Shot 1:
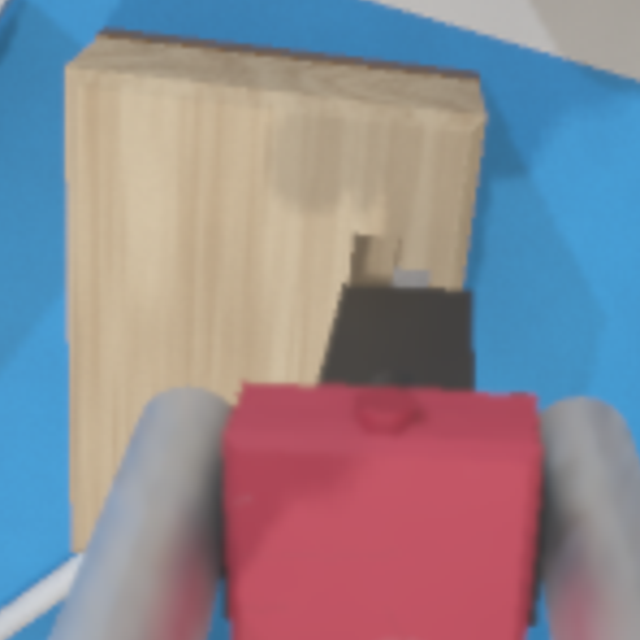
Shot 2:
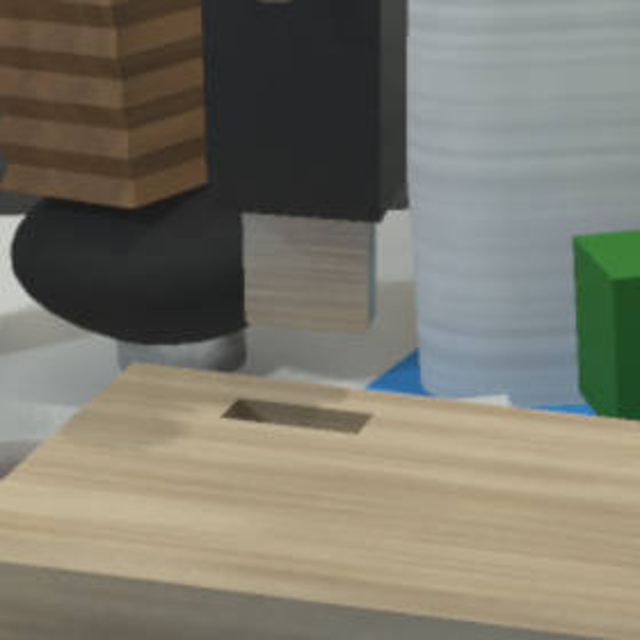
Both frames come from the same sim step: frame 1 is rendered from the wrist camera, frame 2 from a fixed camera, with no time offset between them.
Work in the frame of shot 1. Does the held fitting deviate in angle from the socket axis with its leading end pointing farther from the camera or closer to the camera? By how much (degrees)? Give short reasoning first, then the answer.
If it were straight, the held fitting would be seen about 20° from end-on
It's seen about 20° from end-on
Its rear end leans 20 - 20 = 0°
Answer: 0 degrees
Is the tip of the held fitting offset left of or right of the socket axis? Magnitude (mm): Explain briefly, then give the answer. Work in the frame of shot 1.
Leading end at (410, 317), socket at (371, 290)
Gap along the axis ≈ 8.6 mm
Pushed straight in, it lands at (410, 294)
Its miss has a component of 39.0 px right
Scale that way ≈ 7.57 px/mm
Offset = 39.0 / 7.57 = 5.2 mm
Answer: right, 5.2 mm
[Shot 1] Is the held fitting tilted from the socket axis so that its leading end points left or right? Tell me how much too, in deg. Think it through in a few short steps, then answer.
Leading end at (410, 317)
50 mm back along its center line: (389, 502)
If it were straight, that would be at (414, 507)
The difference has a component of 24.9 px left
At about 10.64 px/mm, that's 24.9 / 10.64 = 2.3 mm
Its rear end leans asin(2.3 / 50) = 3° that way, so its leading end points right
Answer: right, 3 degrees
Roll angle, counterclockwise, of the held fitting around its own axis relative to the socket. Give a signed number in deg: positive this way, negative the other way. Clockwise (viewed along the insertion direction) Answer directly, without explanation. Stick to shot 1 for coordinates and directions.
5
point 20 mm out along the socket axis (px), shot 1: (368, 347)
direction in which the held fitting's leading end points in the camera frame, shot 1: [0.04, -0.48, 0.87]
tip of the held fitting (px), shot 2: (311, 322)
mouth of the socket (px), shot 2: (297, 415)
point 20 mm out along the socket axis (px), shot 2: (297, 229)
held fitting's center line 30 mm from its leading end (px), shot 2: (307, 37)
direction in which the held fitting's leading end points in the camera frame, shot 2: [-0.05, 0.88, 0.47]
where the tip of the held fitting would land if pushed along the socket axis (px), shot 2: (310, 399)
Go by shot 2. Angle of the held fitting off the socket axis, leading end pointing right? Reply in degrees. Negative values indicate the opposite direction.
1
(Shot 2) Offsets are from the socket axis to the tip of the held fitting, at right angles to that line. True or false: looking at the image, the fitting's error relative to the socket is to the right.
True
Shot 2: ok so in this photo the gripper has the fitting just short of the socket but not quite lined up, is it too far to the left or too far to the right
too far to the right
